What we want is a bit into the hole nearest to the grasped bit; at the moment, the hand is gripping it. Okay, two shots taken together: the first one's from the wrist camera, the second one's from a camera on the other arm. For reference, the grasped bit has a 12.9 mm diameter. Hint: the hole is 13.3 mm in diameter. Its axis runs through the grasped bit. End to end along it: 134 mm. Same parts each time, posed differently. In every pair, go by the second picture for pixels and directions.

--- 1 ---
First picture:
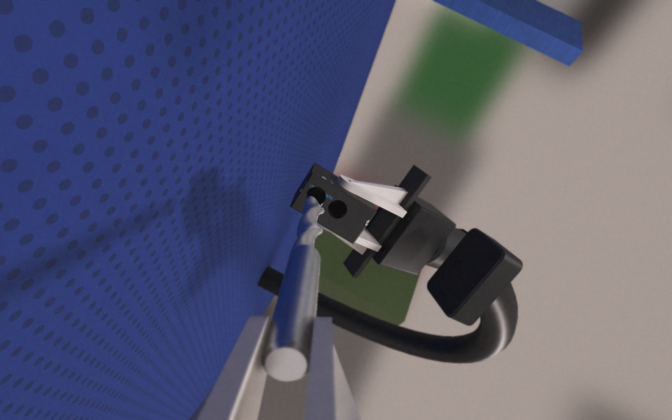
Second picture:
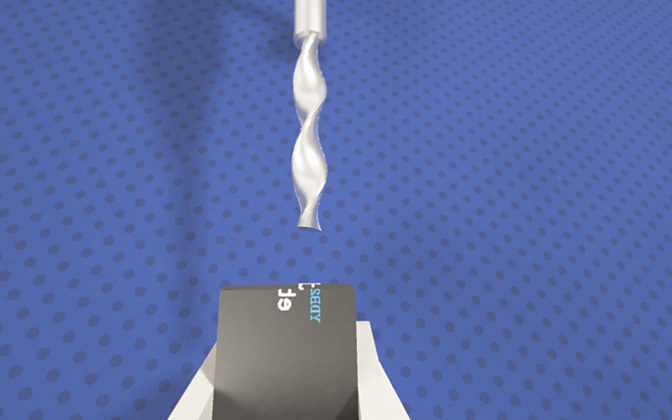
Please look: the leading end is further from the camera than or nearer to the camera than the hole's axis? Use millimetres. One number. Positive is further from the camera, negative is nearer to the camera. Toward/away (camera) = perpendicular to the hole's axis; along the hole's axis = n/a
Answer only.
0
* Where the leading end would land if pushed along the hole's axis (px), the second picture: [308, 287]
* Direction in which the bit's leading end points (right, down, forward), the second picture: [0.01, 0.97, -0.24]
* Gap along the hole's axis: 19 mm

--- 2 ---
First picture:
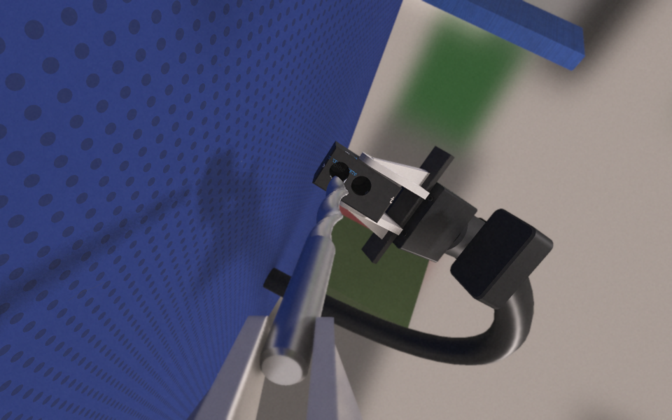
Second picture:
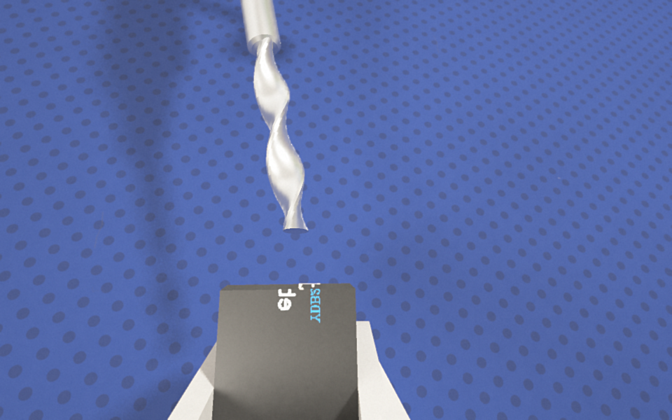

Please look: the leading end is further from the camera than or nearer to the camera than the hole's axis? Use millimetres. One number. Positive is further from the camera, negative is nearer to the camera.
-2
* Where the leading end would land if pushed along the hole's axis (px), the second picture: [295, 287]
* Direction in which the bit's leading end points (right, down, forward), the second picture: [0.20, 0.95, -0.26]
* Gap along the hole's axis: 19 mm

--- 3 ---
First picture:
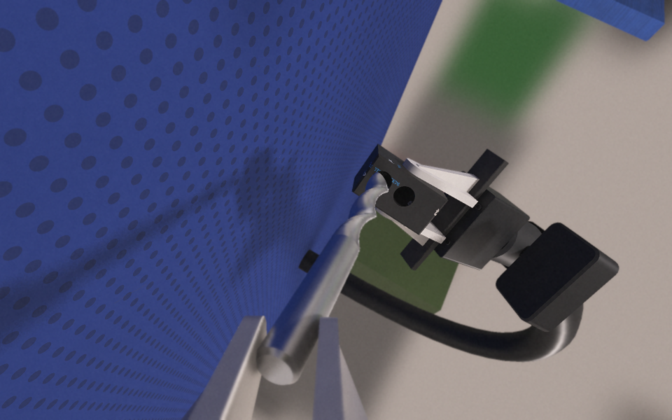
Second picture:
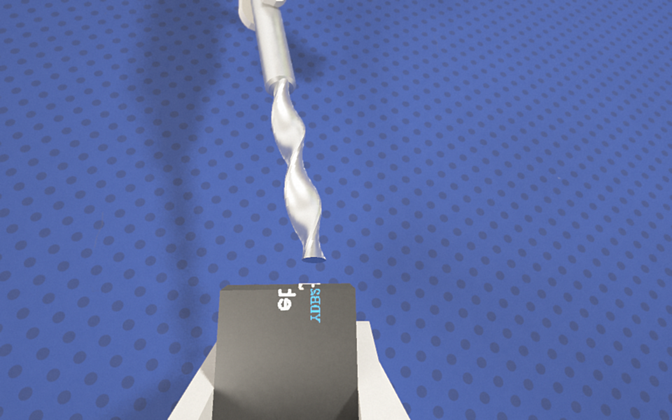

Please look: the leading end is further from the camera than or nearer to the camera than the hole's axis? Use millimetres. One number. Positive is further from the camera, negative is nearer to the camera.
2
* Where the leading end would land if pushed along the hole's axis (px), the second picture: [314, 287]
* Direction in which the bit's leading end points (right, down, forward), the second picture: [0.21, 0.91, -0.36]
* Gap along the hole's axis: 9 mm
